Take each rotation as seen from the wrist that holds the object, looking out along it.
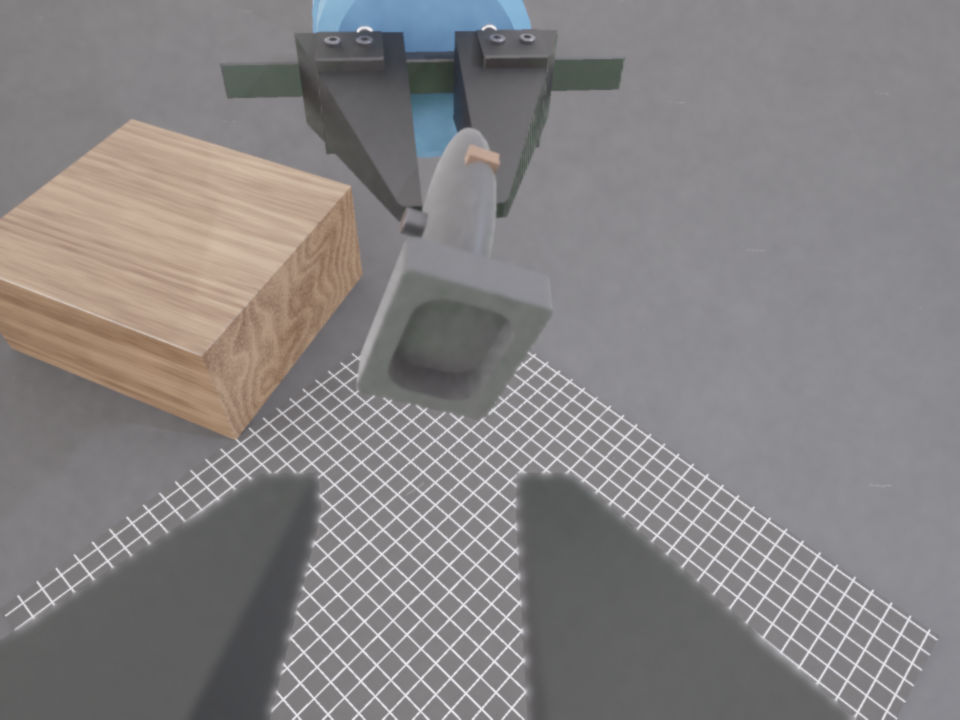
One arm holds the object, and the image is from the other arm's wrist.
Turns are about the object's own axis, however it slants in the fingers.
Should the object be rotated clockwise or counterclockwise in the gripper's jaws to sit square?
clockwise

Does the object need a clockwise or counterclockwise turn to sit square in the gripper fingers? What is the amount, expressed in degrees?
18.4 deg clockwise
